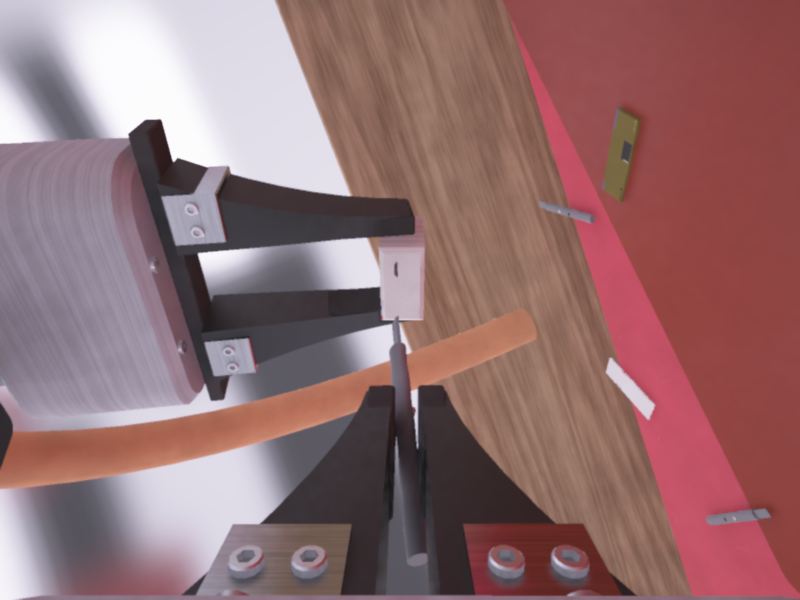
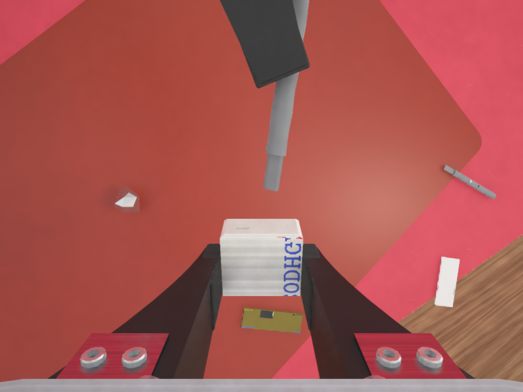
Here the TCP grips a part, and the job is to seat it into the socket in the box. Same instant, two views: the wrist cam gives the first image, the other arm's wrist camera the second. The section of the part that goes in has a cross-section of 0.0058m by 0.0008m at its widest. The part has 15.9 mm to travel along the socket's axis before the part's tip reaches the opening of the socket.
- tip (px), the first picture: [394, 321]
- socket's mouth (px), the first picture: [396, 269]
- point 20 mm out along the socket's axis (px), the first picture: [395, 301]
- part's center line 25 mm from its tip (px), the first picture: [400, 379]
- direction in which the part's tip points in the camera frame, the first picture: [-0.08, -0.66, 0.75]
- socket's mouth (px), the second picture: [241, 228]
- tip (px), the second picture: [270, 189]
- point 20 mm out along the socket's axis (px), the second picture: [240, 178]
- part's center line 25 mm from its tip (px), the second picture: [280, 120]
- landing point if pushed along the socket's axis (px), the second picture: [269, 228]
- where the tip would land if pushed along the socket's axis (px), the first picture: [395, 295]
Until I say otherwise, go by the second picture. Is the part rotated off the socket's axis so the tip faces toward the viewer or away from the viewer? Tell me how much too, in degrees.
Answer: 4.6° toward
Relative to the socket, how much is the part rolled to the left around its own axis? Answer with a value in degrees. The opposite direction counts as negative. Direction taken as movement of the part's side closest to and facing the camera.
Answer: 19.9
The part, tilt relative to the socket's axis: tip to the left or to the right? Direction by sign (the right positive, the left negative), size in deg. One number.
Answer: -7.7
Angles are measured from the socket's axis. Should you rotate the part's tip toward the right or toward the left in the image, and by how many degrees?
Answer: Toward the right, 7.7°
